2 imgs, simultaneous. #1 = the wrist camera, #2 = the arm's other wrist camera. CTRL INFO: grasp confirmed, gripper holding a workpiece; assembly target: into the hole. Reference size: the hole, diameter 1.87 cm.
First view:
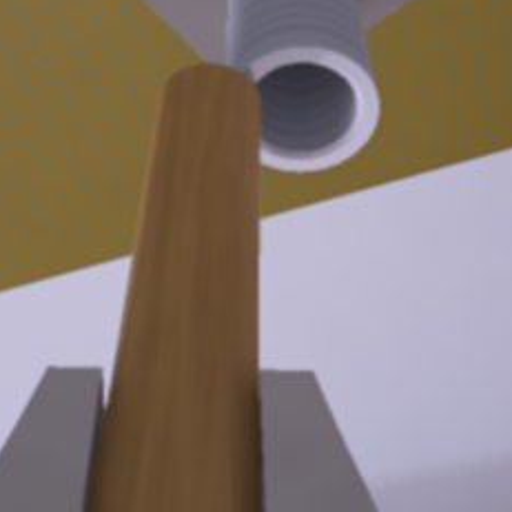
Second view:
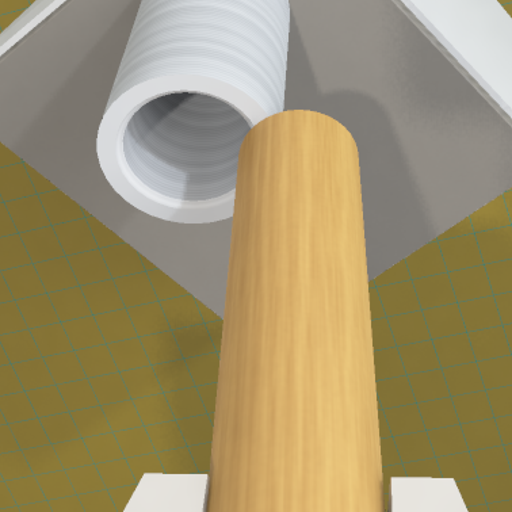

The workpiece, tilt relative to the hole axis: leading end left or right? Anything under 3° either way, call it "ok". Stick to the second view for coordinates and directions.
ok
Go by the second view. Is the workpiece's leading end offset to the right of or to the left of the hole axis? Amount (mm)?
15 mm right
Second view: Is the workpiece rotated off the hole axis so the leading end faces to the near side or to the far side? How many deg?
0.2° to the far side
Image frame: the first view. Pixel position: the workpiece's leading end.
[209, 105]
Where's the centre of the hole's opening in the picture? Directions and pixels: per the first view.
[302, 111]
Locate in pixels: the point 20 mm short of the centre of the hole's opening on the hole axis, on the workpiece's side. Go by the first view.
[309, 194]
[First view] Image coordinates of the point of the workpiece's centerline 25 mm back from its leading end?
[200, 211]
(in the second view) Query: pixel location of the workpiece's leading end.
[298, 160]
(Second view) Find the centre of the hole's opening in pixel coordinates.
[189, 152]
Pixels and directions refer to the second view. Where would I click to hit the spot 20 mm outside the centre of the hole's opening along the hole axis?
[170, 246]
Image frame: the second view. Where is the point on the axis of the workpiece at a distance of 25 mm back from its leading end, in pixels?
[297, 282]
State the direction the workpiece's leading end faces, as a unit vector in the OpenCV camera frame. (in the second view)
[-0.06, -0.48, 0.88]
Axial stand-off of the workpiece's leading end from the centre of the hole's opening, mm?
0 mm
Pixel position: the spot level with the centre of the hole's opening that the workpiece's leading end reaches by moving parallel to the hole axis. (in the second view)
[298, 158]
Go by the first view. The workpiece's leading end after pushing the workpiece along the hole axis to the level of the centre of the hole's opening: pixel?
[209, 104]
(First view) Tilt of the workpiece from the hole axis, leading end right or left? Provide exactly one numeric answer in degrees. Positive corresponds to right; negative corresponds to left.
1.2
